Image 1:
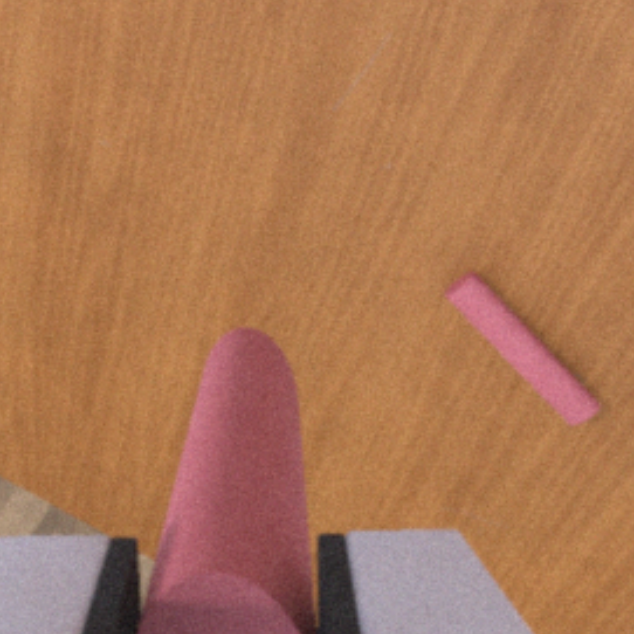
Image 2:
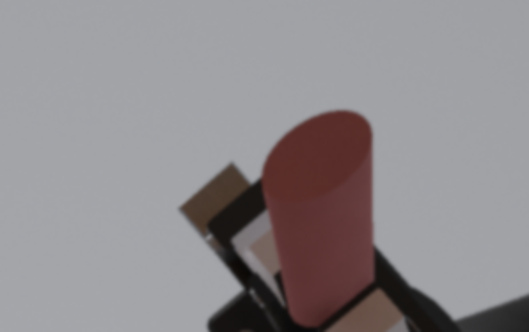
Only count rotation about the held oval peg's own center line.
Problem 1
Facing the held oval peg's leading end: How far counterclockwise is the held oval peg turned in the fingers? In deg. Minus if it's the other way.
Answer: -5

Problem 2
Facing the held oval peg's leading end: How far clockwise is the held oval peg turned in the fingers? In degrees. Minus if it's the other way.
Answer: +5

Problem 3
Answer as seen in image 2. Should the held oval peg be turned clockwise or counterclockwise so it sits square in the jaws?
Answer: counterclockwise

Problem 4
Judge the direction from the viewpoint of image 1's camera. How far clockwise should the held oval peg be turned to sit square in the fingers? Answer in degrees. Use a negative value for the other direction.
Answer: +5

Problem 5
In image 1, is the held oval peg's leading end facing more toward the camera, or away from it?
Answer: away
